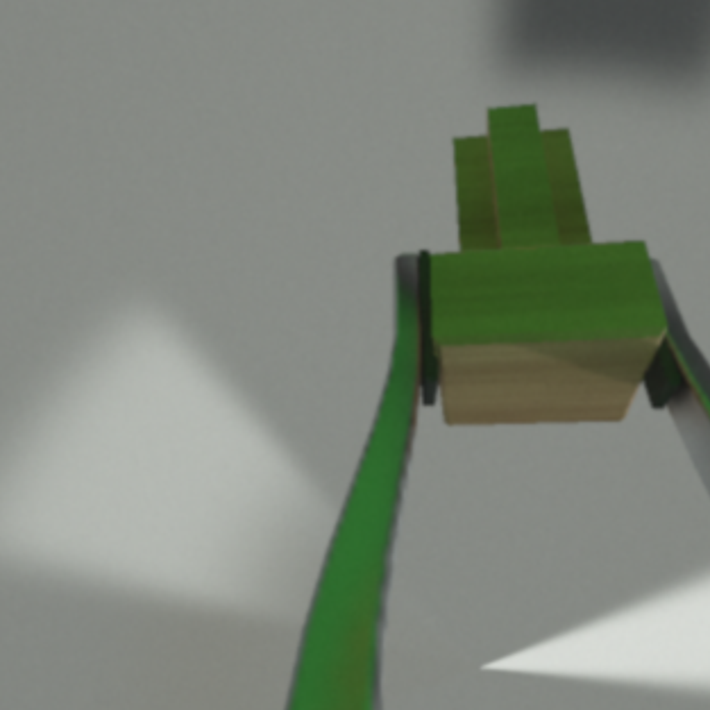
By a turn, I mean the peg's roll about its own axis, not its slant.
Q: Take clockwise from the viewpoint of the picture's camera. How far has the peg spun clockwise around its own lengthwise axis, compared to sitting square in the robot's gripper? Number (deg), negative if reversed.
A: -8
